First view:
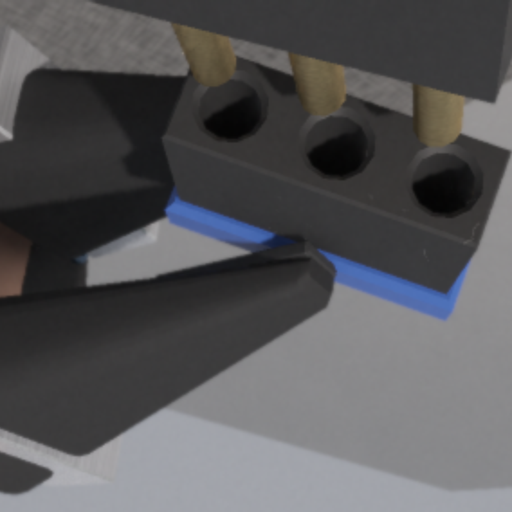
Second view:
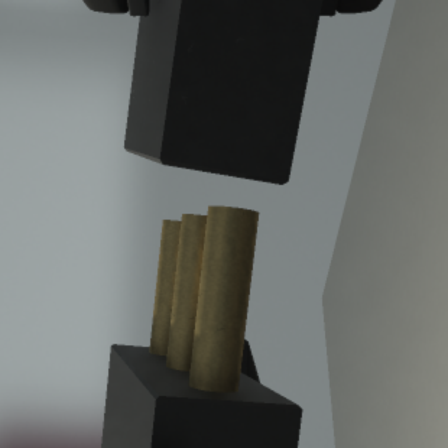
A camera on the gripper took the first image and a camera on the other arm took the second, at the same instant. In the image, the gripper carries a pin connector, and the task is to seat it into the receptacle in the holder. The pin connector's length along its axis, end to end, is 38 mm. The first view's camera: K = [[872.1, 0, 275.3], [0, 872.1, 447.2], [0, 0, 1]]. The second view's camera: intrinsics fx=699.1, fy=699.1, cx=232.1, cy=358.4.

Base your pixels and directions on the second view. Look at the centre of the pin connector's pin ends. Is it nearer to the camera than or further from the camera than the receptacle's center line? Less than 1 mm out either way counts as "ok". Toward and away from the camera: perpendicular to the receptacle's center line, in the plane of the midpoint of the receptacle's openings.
nearer
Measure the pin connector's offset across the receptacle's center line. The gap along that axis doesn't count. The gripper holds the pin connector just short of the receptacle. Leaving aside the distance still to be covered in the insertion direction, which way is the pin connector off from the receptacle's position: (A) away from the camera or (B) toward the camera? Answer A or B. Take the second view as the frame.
B
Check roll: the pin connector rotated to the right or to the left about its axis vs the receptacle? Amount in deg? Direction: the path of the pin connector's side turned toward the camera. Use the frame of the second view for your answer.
1 deg right
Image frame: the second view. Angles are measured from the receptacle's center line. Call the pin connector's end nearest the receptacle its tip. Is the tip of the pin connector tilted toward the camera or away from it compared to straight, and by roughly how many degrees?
Away from the camera, 10°
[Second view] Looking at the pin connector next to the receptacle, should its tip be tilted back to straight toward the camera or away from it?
Its tip should be tilted back toward the camera.
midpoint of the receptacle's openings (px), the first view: (336, 142)
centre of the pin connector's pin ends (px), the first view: (322, 94)
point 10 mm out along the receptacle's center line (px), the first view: (343, 94)
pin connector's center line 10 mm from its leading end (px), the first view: (310, 30)
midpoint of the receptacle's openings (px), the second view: (189, 165)
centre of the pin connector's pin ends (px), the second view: (203, 217)
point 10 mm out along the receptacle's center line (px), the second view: (176, 256)
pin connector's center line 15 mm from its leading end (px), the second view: (188, 355)
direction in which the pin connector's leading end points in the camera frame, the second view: [0.11, -0.99, -0.11]
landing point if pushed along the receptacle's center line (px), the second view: (211, 169)
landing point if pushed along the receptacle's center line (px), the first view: (320, 118)
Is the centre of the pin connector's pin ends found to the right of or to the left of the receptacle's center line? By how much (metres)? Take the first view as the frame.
0.0021 m left
